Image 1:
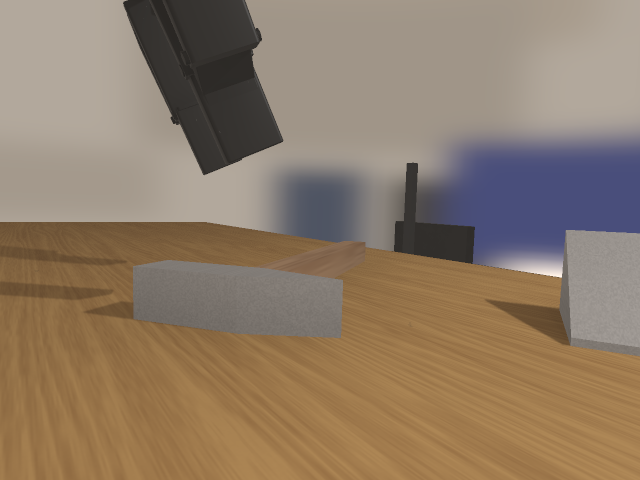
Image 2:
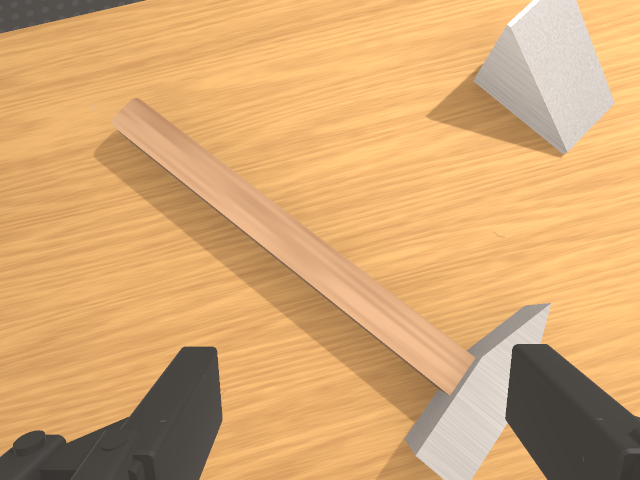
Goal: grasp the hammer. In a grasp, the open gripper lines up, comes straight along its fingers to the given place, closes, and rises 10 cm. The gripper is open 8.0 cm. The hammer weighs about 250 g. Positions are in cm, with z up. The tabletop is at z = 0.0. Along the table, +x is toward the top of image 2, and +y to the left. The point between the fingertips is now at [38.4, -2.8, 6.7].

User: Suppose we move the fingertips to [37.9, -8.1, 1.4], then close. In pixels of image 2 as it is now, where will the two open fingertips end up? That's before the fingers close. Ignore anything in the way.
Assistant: [381, 379] and [576, 378]

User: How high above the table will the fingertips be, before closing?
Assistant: 1.4 cm

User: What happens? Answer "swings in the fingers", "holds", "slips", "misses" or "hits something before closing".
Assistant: slips

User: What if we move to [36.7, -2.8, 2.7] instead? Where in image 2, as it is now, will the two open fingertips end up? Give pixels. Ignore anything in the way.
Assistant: [245, 417] and [460, 416]

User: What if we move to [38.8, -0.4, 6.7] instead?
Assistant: [134, 372] and [417, 370]
